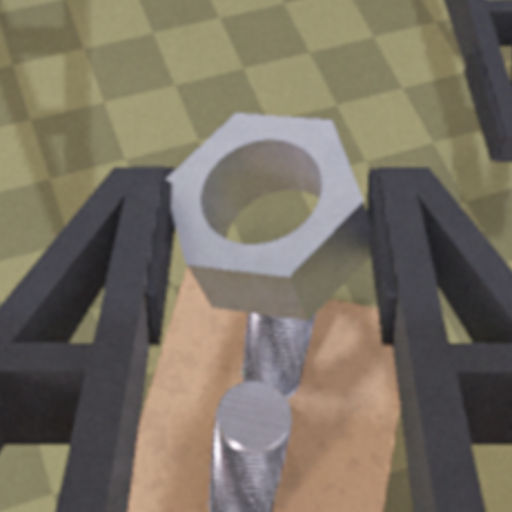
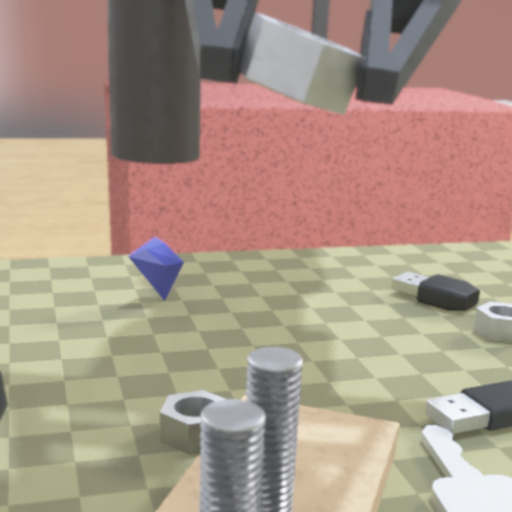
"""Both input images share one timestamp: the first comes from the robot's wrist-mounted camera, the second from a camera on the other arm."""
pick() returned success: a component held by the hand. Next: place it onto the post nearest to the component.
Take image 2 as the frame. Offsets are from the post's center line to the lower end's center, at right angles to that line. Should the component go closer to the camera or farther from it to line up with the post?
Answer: Closer
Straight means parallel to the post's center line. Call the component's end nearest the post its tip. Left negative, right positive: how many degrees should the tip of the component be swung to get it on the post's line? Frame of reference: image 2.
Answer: 17°
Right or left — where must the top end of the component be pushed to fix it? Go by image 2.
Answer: It must be pushed to the left.
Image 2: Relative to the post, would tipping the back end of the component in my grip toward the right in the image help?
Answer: No
